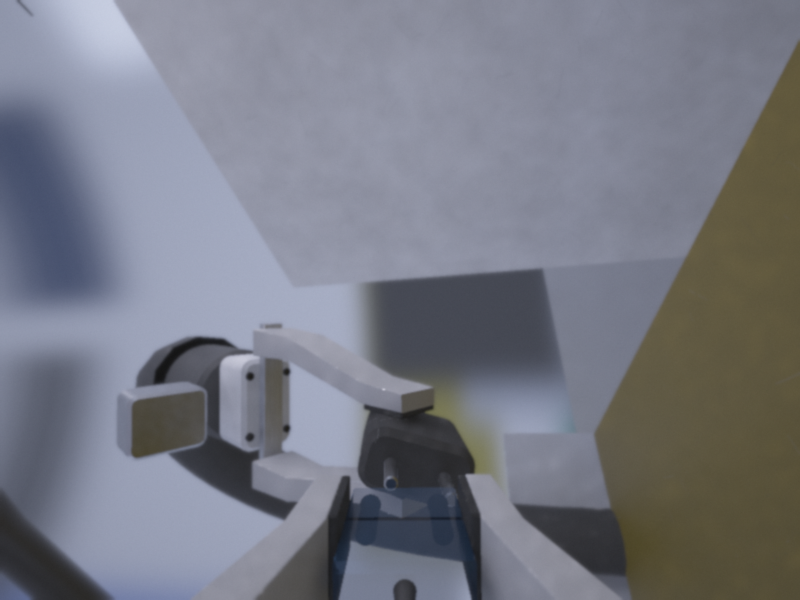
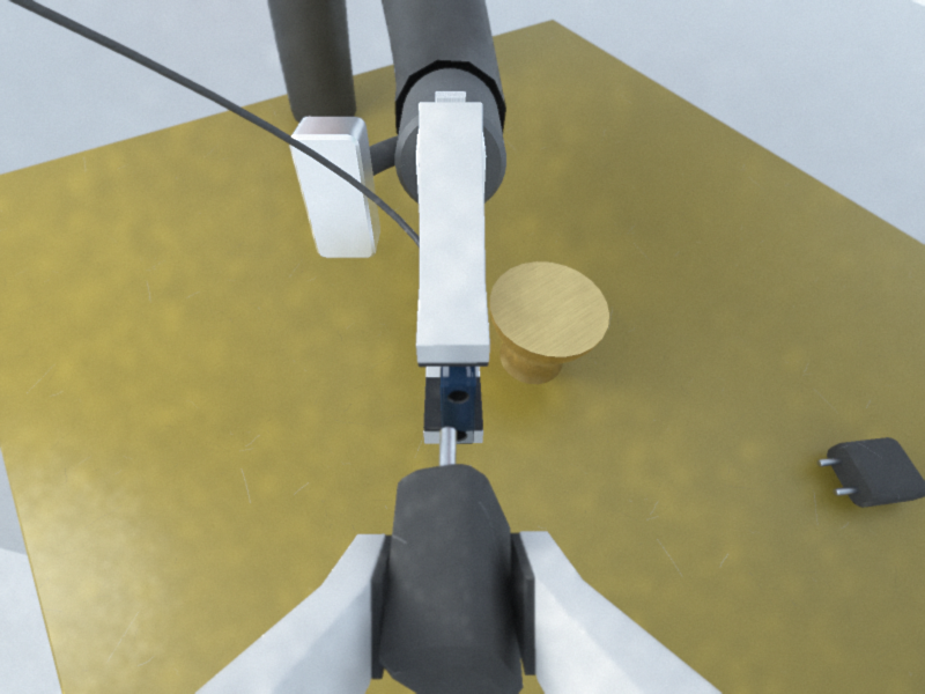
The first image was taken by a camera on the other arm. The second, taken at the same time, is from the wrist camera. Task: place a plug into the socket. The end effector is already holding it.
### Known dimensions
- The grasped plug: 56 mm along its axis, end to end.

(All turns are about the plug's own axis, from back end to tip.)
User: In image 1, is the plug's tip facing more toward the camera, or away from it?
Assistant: Toward

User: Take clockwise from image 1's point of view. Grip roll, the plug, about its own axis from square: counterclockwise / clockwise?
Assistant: Clockwise
